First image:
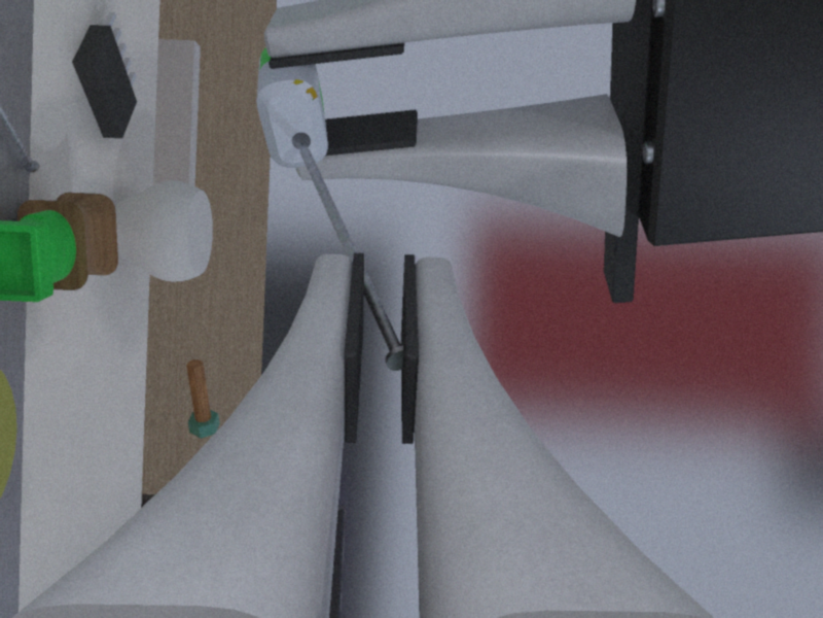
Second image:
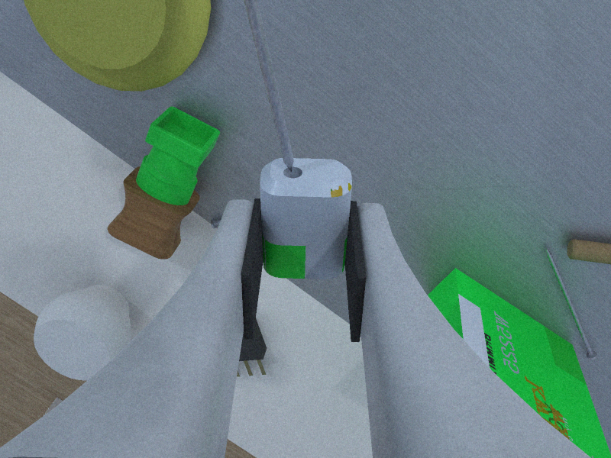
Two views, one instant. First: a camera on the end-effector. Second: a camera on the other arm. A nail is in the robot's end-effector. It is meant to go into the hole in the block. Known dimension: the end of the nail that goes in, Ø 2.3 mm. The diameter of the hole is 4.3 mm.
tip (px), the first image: (301, 143)
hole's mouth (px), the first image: (301, 141)
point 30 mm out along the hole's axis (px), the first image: (304, 206)
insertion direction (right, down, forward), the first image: [-0.13, -0.60, 0.79]
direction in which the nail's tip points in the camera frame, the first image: [-0.34, -0.67, 0.66]
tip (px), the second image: (291, 171)
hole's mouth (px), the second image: (292, 172)
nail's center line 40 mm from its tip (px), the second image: (253, 12)
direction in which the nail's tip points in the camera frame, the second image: [0.14, 0.60, 0.79]
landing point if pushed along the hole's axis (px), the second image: (291, 171)
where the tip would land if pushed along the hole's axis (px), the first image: (300, 142)

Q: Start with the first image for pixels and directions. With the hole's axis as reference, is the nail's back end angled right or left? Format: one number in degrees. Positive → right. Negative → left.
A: 13

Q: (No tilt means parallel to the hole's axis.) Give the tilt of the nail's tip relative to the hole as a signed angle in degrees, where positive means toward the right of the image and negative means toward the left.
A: -13°

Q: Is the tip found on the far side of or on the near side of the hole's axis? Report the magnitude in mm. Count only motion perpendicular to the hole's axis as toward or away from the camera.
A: 0 mm

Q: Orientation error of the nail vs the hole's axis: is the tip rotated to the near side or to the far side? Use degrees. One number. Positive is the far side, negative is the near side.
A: -7

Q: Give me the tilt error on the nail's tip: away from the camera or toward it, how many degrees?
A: Toward the camera, 7°

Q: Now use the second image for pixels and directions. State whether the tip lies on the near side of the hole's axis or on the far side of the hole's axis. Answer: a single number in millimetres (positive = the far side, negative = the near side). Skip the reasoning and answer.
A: 0
